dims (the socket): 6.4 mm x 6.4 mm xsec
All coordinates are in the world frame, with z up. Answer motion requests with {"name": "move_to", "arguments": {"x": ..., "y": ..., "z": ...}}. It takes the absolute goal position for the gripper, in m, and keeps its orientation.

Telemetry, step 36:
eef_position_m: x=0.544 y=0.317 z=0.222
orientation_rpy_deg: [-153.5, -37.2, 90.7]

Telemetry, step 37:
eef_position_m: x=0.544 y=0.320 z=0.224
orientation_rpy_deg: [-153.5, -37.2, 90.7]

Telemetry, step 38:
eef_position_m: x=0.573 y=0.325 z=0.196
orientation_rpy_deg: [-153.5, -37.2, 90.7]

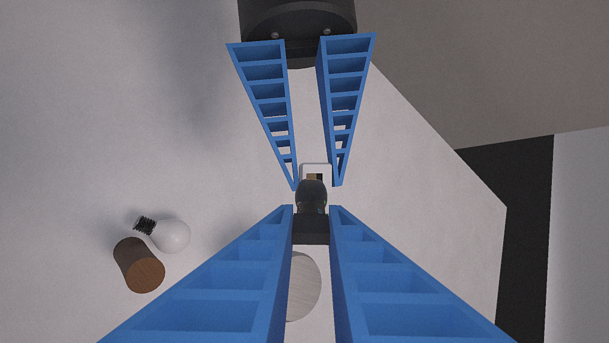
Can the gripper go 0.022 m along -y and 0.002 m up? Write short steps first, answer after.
Now at x=0.573 y=0.325 z=0.196
Move by x=0.000 y=-0.022 z=0.002
x: 0.573 + 0.000 = 0.573
y: 0.325 - 0.022 = 0.303
z: 0.196 + 0.002 = 0.198
Answer: {"name": "move_to", "arguments": {"x": 0.573, "y": 0.303, "z": 0.198}}

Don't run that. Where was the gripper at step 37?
x=0.544 y=0.320 z=0.224
